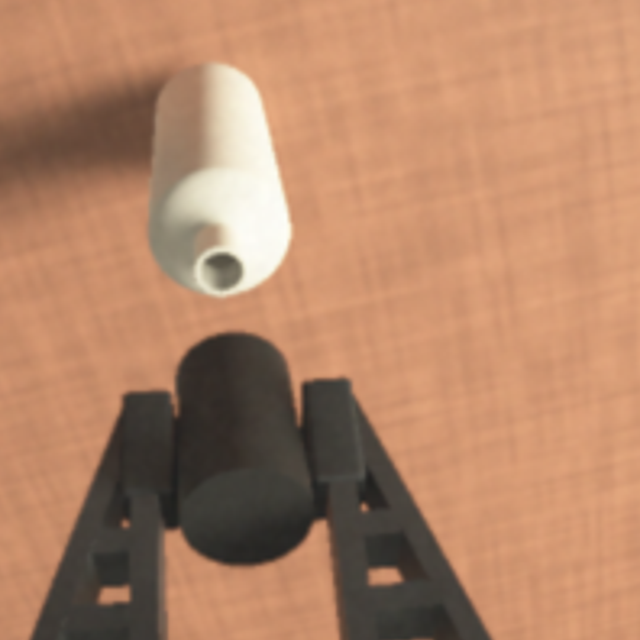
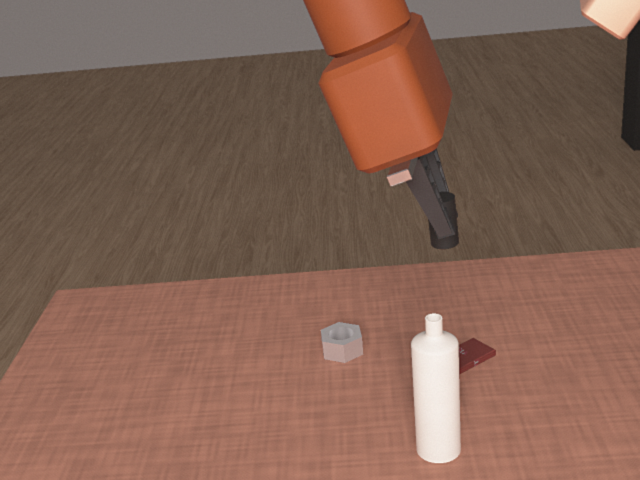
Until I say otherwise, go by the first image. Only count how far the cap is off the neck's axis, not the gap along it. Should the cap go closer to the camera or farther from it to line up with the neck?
Farther
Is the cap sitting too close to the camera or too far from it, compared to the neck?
Too close
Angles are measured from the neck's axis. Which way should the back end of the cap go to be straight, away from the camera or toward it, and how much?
Toward the camera, 3 degrees.
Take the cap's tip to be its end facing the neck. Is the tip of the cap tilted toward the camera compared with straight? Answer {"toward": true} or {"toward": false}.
{"toward": true}
